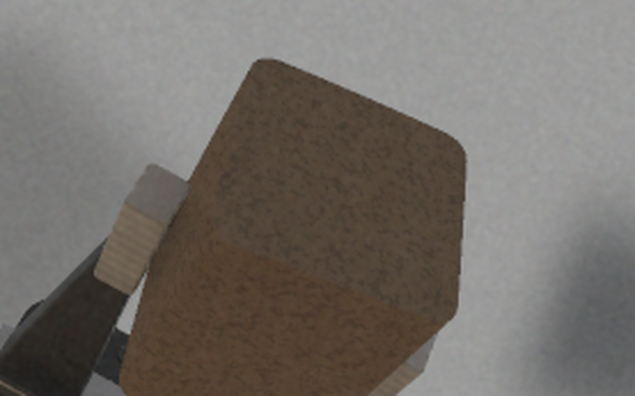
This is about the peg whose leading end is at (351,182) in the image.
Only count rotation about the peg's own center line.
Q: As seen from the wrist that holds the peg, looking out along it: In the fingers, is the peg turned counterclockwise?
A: No
